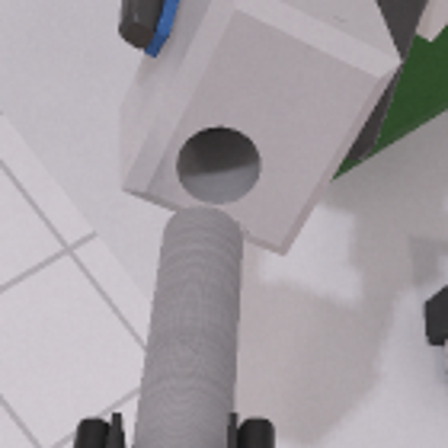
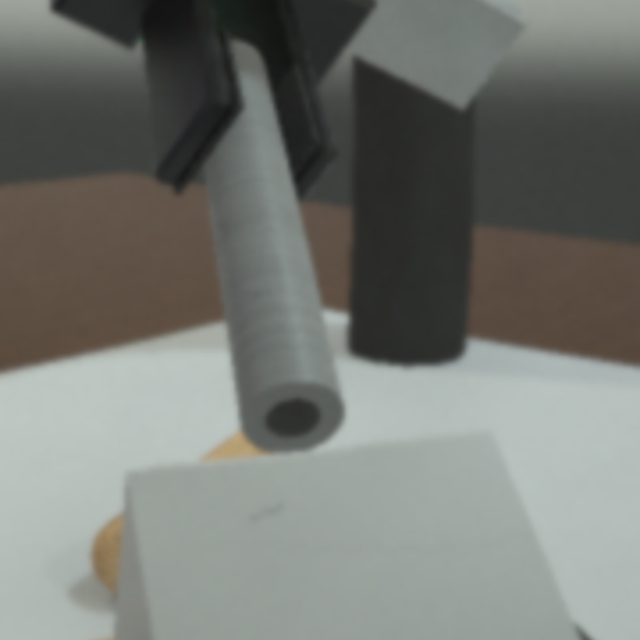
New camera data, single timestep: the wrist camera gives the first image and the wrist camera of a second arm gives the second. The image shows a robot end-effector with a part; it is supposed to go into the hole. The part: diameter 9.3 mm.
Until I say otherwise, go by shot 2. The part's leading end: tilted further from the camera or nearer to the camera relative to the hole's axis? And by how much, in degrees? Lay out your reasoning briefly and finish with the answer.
Leading end at (292, 418)
30 mm back along its center line: (255, 217)
If it were straight, that would be at (230, 207)
The difference has a component of 16.1 px further from the camera
At about 7.06 px/mm, that's 16.1 / 7.06 = 2.3 mm
Its tail end leans asin(2.3 / 30) = 4° that way, so its leading end points nearer to the camera
So: nearer, 4°
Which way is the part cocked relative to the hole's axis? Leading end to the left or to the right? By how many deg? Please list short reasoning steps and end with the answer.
Leading end at (292, 418)
30 mm back along its center line: (255, 217)
If it were straight, that would be at (230, 207)
The difference has a component of 21.9 px to the right
At about 9.55 px/mm, that's 21.9 / 9.55 = 2.3 mm
Its tail end leans asin(2.3 / 30) = 4° that way, so its leading end points to the left
So: left, 4°
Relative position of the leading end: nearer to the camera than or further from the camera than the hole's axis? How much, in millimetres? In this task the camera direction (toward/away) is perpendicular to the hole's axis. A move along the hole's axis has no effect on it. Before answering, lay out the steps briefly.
Shot 2: leading end at (292, 418), hole at (304, 601)
Shot 1: leading end at (202, 241), hole at (218, 166)
Let g be the gap along the axis, d the offset away from shot 2's camera, and s the offset to the right in shot 2
s ≈ 3.0 mm
In shot 2 it looks 16.0 mm out along the axis: 0.85 g - 0.52 d + 0.01 s = 16.0
In shot 1 it looks 8.0 mm out along the axis: 0.47 g + 0.57 d - 0.67 s = 8.0
Solving: g = 19.6 mm, d = 1.4 mm
So: further, 1.4 mm
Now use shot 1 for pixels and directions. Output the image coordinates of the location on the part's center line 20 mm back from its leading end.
(192, 346)
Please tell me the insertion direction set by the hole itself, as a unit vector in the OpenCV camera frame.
[-0.11, -0.68, 0.73]
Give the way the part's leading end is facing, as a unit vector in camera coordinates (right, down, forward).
[0.00, -0.68, 0.73]
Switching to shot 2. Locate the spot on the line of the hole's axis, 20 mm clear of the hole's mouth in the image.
(255, 416)
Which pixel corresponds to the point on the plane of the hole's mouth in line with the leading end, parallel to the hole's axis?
(345, 598)
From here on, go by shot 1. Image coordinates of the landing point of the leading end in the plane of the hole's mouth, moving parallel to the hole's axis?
(194, 159)
